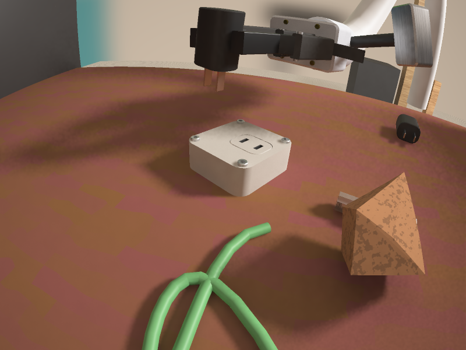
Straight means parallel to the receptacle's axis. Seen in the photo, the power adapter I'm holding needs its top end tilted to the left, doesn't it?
Yes
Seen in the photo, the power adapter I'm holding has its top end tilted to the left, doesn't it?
No
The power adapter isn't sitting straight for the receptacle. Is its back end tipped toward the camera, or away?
Toward
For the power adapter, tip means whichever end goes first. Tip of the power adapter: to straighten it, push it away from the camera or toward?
Toward
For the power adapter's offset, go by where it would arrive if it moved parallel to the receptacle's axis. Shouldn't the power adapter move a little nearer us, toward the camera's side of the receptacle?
Yes
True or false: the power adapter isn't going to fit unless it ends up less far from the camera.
True
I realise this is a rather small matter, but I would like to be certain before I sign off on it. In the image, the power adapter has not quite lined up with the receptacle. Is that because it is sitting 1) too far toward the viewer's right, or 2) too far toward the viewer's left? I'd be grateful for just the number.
2
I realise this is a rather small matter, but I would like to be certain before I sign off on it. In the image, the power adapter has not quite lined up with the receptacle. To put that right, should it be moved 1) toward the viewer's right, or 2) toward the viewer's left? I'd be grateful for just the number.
1
